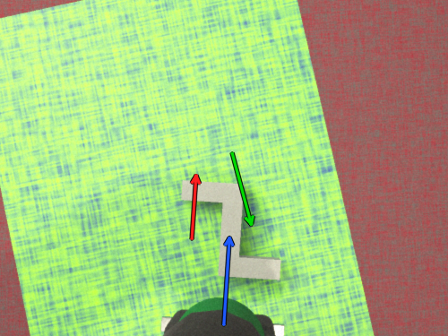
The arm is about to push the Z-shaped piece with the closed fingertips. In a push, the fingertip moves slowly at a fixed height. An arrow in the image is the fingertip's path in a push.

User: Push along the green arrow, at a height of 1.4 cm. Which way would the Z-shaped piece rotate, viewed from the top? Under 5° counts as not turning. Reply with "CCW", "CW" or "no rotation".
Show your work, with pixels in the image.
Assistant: The push goes from (232, 153) to (251, 224).
In the image, it goes mostly down.
The center of mass is at (231, 229).
The push's line passes right of the center of mass.
Pushing down, right of the center of mass, turns it clockwise.
Answer: CW
